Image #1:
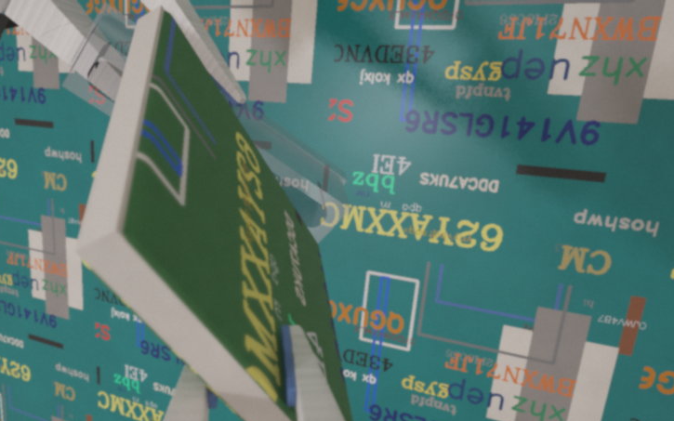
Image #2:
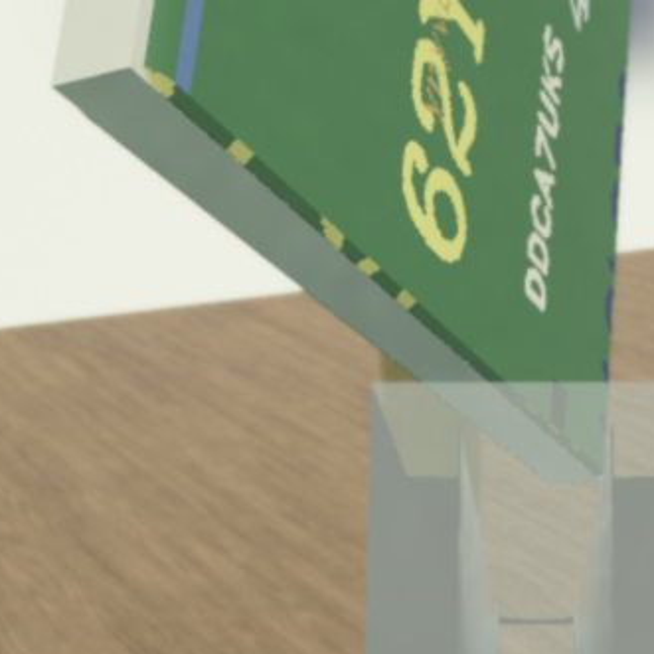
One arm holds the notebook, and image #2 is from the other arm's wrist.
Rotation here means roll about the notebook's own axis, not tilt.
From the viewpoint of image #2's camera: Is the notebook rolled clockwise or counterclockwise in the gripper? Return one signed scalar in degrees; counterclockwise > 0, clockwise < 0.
-28
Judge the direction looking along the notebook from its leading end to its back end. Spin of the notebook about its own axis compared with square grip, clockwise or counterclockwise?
Clockwise
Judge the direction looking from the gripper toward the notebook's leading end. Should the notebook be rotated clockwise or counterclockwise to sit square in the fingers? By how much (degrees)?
Clockwise, 28 degrees
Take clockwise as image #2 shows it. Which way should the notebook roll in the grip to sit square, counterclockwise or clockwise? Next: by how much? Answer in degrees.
Counterclockwise, 28 degrees
